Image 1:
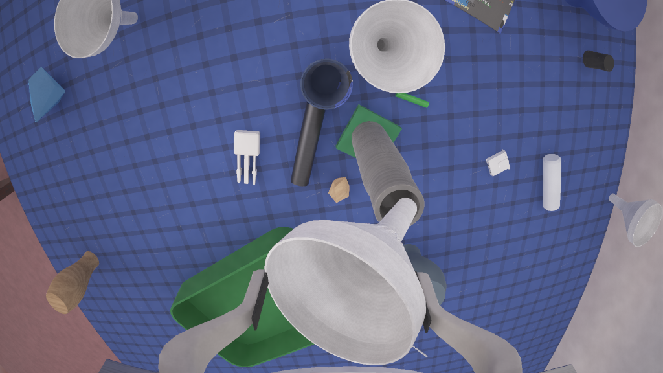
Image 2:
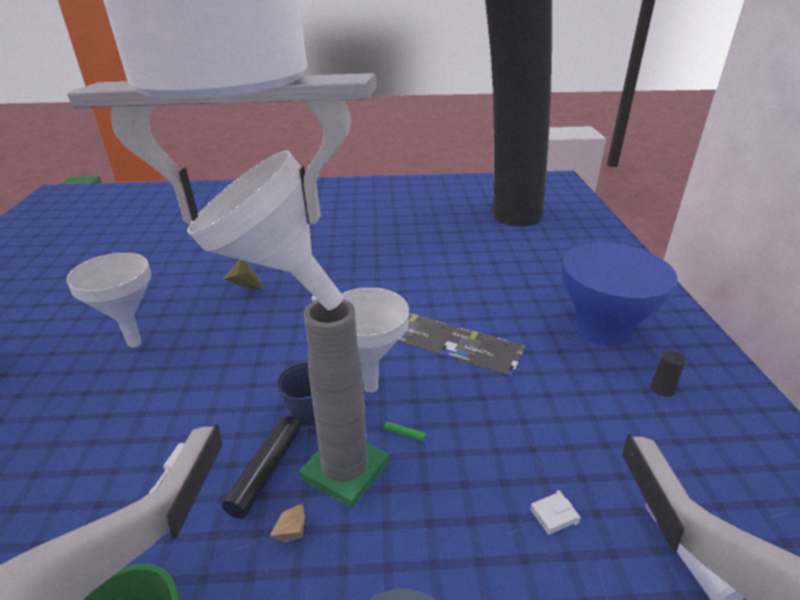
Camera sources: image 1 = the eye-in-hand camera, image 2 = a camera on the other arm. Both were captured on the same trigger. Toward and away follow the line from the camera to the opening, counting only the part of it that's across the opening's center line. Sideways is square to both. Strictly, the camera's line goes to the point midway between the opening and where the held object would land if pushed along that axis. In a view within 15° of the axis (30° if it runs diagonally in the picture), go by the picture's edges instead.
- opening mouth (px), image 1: (399, 208)
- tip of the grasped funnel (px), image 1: (406, 207)
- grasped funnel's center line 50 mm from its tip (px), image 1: (362, 270)
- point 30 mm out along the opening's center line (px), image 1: (414, 243)
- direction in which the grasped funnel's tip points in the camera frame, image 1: [0.51, -0.43, 0.75]
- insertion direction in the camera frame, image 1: [-0.02, -0.44, 0.90]
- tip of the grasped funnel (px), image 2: (334, 302)
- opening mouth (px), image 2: (329, 310)
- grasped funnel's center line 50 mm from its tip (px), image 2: (270, 227)
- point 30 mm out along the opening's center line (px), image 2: (324, 259)
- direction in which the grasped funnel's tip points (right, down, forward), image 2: [0.53, 0.70, 0.48]
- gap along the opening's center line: 3.7 mm
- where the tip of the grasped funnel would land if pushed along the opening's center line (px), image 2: (335, 308)
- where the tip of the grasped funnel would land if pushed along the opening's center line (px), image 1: (405, 203)

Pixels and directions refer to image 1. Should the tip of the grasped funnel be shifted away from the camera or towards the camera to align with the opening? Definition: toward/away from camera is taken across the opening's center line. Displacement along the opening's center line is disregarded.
away

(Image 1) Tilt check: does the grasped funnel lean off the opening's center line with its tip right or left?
right

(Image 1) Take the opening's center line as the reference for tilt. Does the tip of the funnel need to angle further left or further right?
Further left
